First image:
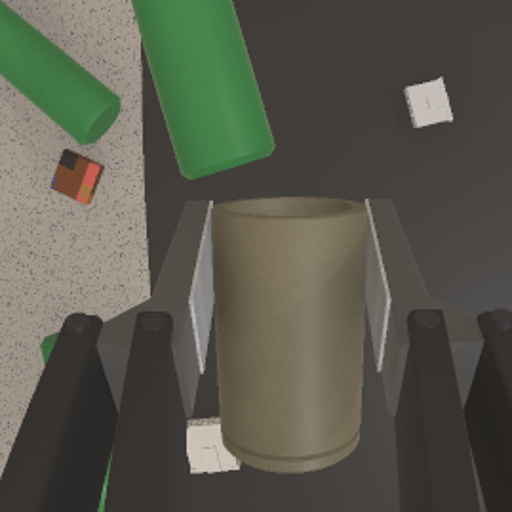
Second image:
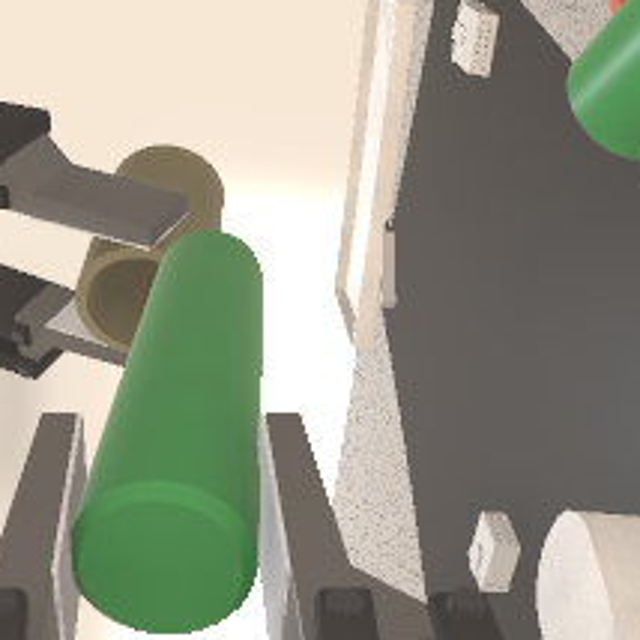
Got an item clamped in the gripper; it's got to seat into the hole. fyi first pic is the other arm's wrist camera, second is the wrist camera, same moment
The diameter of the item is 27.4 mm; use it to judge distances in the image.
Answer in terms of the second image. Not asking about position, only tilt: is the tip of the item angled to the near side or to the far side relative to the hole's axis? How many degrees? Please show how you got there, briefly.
If it were straight, the item would be seen about 35° from end-on
It's seen about 19° from end-on
Its rear end leans 35 - 19 = 16° to the near side, so its tip points to the far side
Answer: Far side, 16°
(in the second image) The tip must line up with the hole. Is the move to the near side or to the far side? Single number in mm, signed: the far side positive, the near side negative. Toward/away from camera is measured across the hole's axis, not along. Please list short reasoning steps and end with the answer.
The second image: tip at (211, 277), hole at (141, 304)
The first image: tip at (230, 167), hole at (289, 205)
Let g be the gap along the axis, d the offset away from the second image's camera, and s the offset to the right in the second image
s ≈ 17.1 mm
In the second image it looks -11.1 mm out along the axis: 0.61 g + 0.79 d - 0.04 s = -11.1
In the first image it looks 11.0 mm out along the axis: 0.99 g - 0.02 d + 0.13 s = 11.0
Solving: g = 8.5 mm, d = -19.7 mm
Answer: +19.7
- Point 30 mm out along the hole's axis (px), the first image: (288, 83)
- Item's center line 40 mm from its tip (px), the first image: (190, 32)
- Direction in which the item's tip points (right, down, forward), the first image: [0.28, 0.94, 0.21]
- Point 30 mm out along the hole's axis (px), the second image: (126, 373)
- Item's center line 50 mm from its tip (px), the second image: (197, 353)
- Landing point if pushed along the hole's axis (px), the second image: (213, 259)
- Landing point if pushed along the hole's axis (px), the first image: (231, 196)
